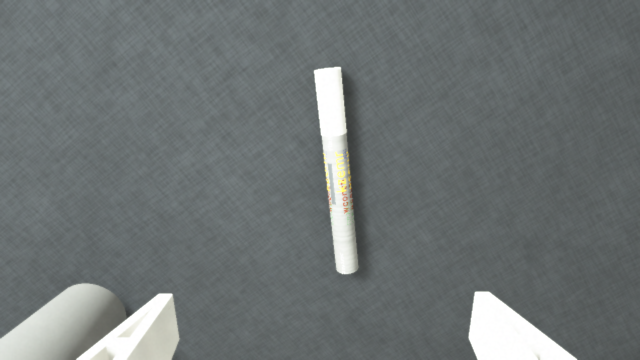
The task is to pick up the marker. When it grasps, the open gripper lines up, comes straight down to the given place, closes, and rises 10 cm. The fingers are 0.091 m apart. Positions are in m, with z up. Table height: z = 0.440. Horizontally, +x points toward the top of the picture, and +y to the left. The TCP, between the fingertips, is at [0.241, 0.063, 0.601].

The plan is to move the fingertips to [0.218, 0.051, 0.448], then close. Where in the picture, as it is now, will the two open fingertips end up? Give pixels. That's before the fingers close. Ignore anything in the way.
[273, 197] and [407, 196]

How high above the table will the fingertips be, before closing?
0.008 m

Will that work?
Yes
